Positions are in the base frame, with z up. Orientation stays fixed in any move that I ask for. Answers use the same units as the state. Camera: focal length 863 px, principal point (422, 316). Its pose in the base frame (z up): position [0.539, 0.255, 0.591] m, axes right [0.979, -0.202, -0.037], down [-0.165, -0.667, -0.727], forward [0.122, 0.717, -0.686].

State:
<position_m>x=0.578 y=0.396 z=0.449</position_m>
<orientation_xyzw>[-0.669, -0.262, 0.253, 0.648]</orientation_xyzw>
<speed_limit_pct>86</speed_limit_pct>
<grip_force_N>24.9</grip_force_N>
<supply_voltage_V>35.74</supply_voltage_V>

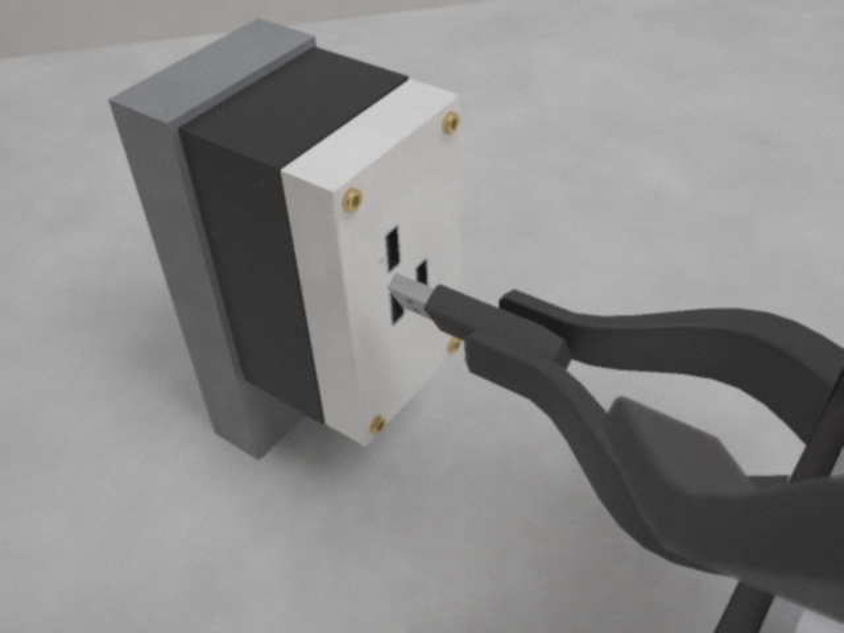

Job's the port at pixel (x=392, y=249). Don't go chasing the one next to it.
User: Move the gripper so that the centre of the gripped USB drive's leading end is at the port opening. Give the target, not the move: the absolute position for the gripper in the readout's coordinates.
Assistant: x=0.580 y=0.417 z=0.445

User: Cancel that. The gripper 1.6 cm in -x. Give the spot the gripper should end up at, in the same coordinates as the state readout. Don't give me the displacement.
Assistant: x=0.562 y=0.396 z=0.449
